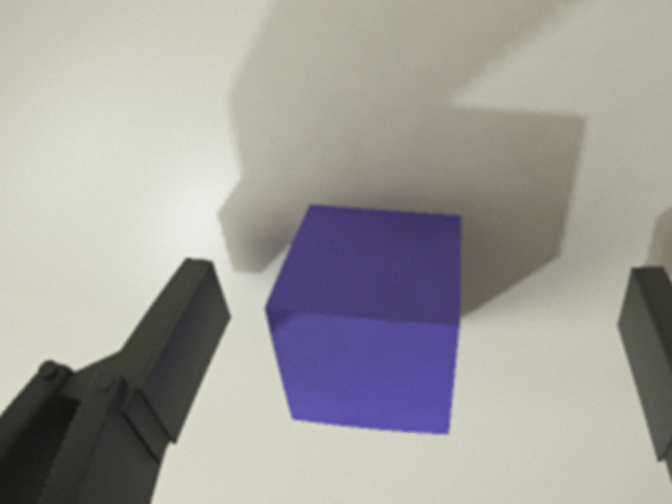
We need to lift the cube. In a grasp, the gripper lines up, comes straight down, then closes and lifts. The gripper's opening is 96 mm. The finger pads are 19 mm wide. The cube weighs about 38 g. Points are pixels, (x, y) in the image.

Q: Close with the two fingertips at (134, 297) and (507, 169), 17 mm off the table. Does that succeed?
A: No
